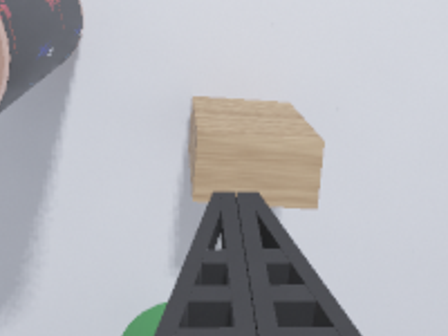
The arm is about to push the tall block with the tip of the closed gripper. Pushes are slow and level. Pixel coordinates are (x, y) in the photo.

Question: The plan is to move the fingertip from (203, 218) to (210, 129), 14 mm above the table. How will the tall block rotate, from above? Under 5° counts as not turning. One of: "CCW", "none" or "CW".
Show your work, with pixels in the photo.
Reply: In the photo, it goes mostly up.
The center of mass is at (247, 145). Projected to the push's height, it's at (241, 133).
The push's line passes left of the center of mass.
Pushing up, left of the center of mass, turns it clockwise.
Answer: CW
